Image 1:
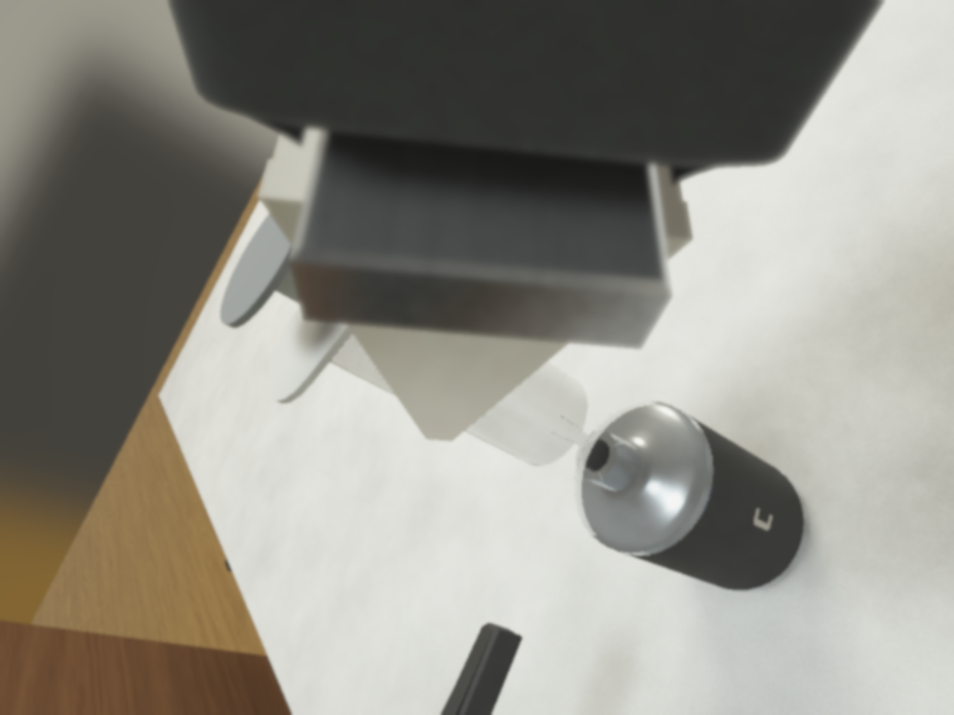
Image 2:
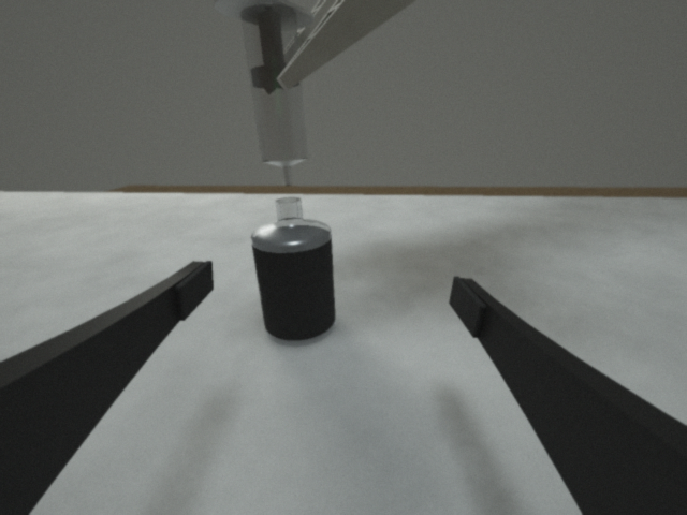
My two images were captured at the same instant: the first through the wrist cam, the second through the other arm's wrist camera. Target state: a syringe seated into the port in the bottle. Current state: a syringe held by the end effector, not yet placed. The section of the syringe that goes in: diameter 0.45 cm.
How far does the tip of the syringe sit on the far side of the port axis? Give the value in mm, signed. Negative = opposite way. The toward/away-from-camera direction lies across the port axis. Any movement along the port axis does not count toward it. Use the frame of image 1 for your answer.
0.0
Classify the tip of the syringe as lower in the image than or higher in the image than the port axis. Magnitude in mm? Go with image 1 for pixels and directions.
higher, 2.1 mm
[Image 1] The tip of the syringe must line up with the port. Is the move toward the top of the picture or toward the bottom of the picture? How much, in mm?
down, 2.1 mm
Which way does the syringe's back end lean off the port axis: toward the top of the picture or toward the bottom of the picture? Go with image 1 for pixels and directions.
up
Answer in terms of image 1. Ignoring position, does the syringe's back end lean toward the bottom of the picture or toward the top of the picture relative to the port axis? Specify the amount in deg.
up, 3°
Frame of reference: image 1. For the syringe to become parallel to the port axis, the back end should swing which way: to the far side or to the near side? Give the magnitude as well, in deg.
near side, 2°
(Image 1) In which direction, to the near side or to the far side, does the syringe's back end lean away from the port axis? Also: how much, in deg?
far side, 2°
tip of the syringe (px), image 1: [581, 438]
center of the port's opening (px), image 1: [595, 455]
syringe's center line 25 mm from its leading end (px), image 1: [509, 397]
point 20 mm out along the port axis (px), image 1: [541, 429]
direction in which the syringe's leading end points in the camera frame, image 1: [0.72, 0.43, 0.54]
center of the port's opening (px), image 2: [288, 200]
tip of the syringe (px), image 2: [288, 185]
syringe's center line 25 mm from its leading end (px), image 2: [281, 130]
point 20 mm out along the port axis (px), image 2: [283, 157]
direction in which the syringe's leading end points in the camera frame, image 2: [0.06, 0.94, 0.35]
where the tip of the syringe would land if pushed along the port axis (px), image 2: [289, 198]
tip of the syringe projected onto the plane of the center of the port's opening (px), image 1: [599, 447]
